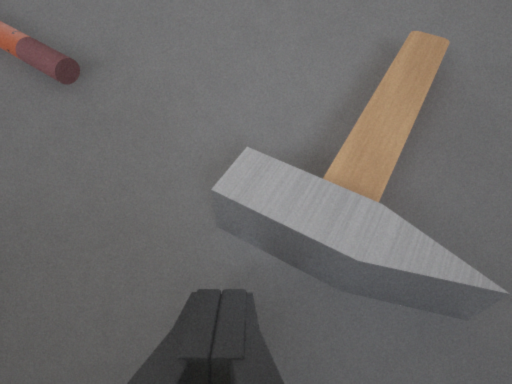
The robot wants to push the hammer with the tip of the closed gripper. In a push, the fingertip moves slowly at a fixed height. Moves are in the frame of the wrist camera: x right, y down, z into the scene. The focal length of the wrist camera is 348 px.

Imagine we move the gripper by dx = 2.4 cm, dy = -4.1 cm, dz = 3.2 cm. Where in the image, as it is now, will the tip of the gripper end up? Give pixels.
(284, 195)

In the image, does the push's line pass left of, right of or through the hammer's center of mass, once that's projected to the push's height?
Left of it

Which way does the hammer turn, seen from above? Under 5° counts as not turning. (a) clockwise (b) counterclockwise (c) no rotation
a
